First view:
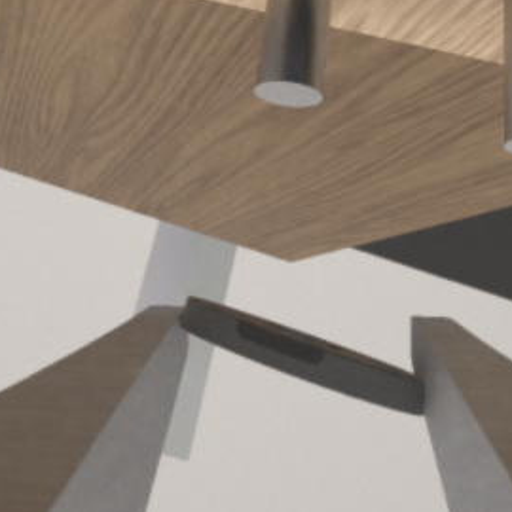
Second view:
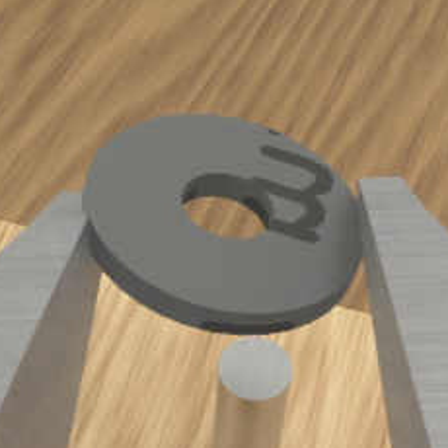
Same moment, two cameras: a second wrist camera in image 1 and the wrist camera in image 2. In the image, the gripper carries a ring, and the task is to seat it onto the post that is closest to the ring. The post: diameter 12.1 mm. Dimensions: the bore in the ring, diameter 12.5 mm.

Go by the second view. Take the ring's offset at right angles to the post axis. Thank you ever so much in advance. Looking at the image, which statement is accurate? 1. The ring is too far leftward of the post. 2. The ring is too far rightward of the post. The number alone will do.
1
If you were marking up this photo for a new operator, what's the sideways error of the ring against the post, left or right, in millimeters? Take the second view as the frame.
Left, 6.8 mm
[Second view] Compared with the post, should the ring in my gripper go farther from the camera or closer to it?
It should go farther from the camera.
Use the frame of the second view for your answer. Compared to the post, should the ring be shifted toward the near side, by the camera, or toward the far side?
Toward the far side, 4.1 mm.
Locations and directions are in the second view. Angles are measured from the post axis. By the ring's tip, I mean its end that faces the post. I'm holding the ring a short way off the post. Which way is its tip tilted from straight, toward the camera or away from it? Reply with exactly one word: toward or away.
toward
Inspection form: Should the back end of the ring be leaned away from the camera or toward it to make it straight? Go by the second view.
The back end should be leaned 8° toward the camera.
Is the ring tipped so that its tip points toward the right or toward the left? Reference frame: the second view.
Its tip points toward the left.
